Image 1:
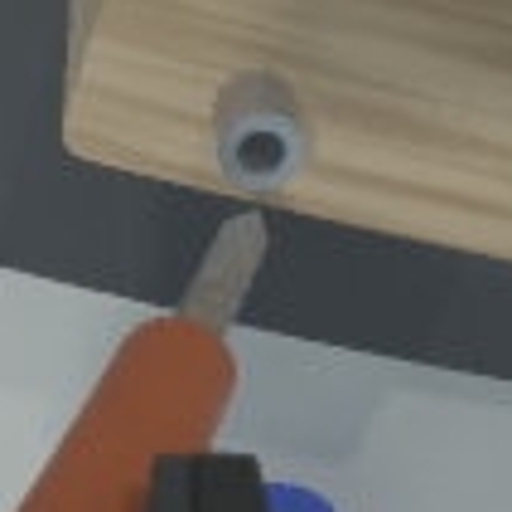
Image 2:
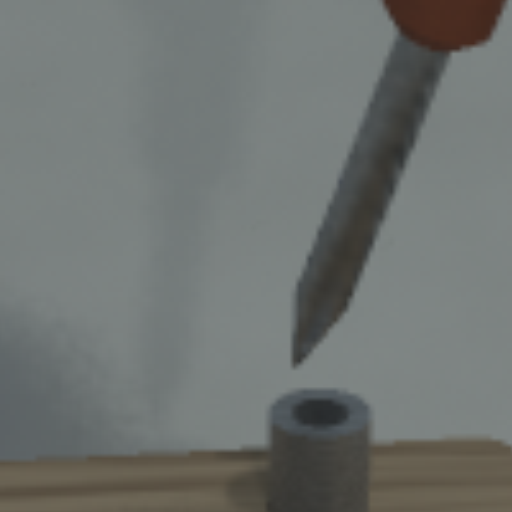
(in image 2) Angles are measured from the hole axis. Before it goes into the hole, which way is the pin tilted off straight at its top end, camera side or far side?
Camera side
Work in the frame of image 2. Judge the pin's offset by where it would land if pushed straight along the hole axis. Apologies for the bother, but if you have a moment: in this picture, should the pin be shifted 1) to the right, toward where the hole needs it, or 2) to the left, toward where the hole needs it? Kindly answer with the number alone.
1
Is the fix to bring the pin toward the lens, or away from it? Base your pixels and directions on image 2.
Toward the lens, 6.3 mm.
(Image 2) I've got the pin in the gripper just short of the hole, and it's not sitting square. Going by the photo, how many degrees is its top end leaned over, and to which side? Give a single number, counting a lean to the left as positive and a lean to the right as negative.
-18°
